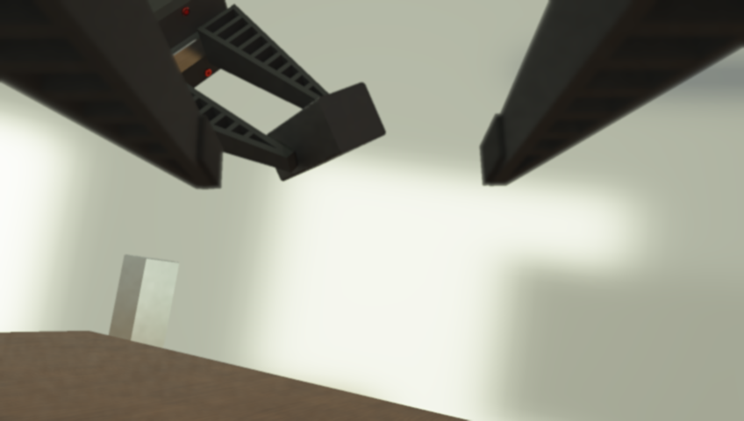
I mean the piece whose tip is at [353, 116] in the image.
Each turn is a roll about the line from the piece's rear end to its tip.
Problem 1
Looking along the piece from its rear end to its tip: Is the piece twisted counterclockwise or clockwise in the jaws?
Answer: Counterclockwise
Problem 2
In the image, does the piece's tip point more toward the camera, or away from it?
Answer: Toward
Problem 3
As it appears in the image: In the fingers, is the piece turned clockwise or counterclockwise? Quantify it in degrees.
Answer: Clockwise, 16°
